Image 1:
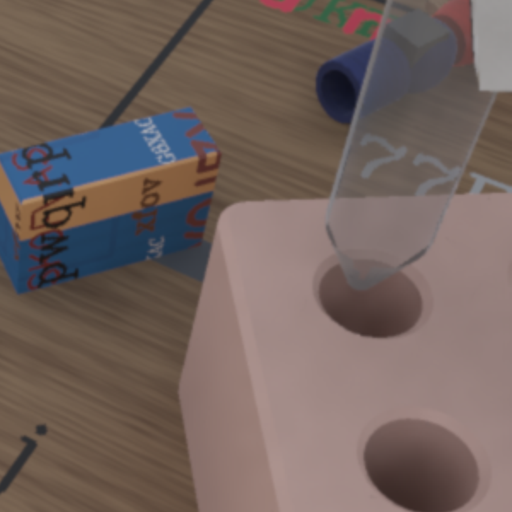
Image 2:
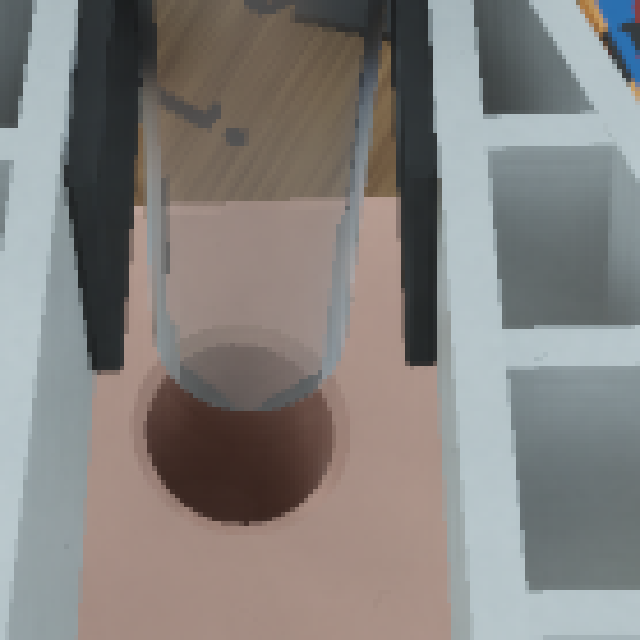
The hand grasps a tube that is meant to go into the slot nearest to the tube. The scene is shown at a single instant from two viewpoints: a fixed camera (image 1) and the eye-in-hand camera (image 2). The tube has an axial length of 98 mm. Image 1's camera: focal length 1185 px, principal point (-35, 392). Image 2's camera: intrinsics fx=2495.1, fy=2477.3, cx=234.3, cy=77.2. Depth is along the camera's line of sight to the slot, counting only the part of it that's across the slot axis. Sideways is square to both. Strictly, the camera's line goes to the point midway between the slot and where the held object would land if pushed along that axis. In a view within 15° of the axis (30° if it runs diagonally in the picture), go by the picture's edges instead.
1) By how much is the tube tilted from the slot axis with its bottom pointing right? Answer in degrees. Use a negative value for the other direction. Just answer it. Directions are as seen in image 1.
+1.3
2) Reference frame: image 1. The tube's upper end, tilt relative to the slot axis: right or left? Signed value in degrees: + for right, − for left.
-1.3
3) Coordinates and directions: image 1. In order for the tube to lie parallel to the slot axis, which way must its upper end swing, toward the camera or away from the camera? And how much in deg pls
6.5° away
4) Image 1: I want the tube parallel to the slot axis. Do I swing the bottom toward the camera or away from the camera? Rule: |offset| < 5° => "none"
Toward
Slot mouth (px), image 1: (372, 292)
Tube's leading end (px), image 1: (360, 280)
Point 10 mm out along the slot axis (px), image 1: (389, 251)
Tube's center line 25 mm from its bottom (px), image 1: (395, 179)
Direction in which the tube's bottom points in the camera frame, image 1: [0.08, 0.50, 0.86]
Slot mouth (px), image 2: (241, 428)
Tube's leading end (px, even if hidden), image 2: (247, 389)
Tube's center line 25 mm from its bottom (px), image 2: (251, 267)
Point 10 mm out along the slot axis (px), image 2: (254, 392)
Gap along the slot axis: 2.7 mm
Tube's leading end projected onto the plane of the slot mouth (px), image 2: (244, 399)
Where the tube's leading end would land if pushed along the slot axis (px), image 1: (355, 290)
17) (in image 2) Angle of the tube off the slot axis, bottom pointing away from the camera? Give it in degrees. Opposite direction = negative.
-2.1
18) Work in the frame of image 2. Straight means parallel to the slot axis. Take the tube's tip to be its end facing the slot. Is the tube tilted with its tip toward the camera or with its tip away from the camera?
It's tilted 2.1° with its tip toward the camera.
